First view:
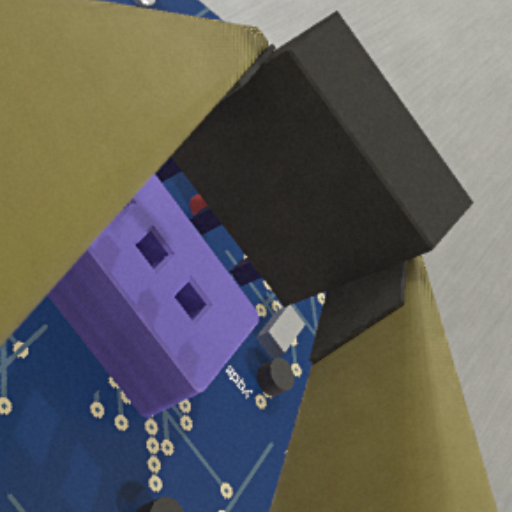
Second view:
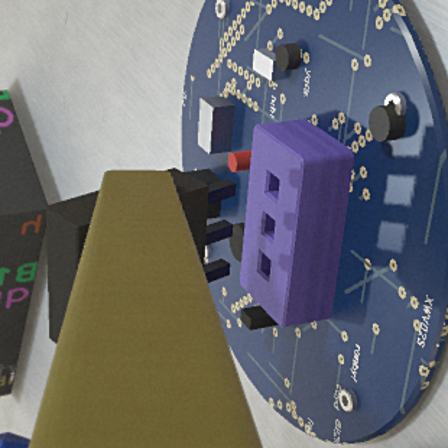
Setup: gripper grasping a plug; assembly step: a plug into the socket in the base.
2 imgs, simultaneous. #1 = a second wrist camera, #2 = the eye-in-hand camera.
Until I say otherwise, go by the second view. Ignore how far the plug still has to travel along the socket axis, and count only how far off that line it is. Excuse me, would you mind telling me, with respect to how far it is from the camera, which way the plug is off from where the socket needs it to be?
Too far from the camera
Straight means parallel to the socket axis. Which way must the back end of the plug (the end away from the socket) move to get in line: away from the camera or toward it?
Away from the camera
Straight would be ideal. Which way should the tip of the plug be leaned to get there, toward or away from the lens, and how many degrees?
Toward the lens, 13°
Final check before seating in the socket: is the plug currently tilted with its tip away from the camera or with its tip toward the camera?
It is tilted with its tip 13° away from the camera.
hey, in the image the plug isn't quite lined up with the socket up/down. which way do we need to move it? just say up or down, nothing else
down
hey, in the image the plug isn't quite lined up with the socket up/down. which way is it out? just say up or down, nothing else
up
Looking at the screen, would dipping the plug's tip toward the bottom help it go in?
Yes
